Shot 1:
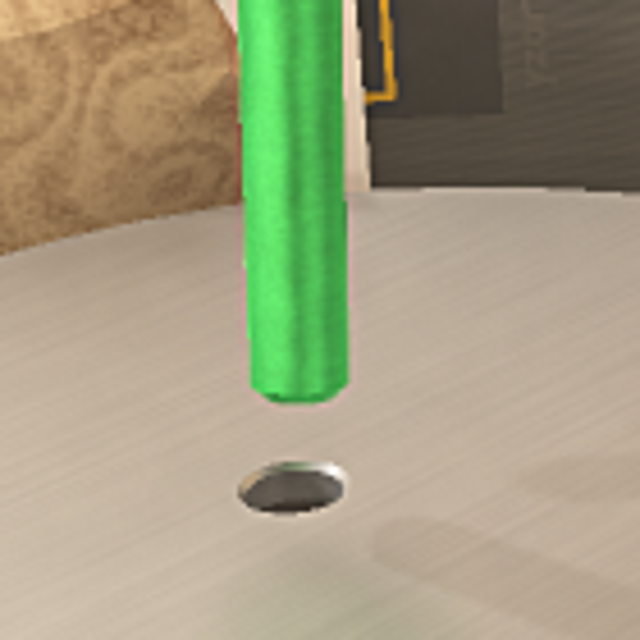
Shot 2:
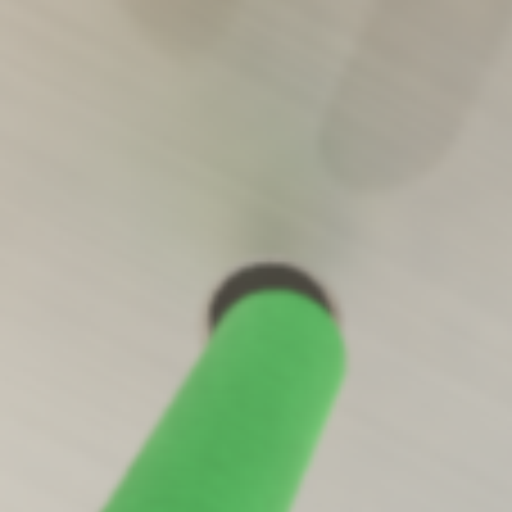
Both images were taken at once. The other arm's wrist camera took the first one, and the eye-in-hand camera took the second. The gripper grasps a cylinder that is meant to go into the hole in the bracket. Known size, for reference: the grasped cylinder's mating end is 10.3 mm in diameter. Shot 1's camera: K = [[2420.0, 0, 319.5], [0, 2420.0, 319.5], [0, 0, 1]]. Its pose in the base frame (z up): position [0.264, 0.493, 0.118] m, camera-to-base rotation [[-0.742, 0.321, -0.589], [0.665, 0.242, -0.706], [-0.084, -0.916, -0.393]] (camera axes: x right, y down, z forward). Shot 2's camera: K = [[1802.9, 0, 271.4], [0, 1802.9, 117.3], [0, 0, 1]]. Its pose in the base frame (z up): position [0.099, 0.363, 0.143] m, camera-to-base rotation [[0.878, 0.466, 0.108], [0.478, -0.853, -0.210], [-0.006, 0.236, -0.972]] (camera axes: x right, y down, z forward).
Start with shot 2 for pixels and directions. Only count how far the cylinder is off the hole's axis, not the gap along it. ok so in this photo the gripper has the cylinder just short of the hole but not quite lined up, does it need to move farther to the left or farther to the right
farther to the left
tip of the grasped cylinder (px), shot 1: (300,395)
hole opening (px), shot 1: (293,486)
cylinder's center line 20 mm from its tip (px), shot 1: (294,202)
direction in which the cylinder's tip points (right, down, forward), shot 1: [0.02, 0.97, 0.23]
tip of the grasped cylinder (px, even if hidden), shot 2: (283,349)
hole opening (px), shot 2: (270,325)
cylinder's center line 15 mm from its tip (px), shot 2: (242,428)
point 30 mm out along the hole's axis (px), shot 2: (266,483)
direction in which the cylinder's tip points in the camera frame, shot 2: [0.19, -0.24, 0.95]
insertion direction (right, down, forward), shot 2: [0.01, -0.24, 0.97]
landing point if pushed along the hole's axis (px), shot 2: (283,300)
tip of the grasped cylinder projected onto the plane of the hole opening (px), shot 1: (309,493)
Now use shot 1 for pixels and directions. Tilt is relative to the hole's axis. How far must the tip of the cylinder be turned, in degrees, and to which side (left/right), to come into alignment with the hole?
4 degrees, right
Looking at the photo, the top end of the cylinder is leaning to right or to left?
right
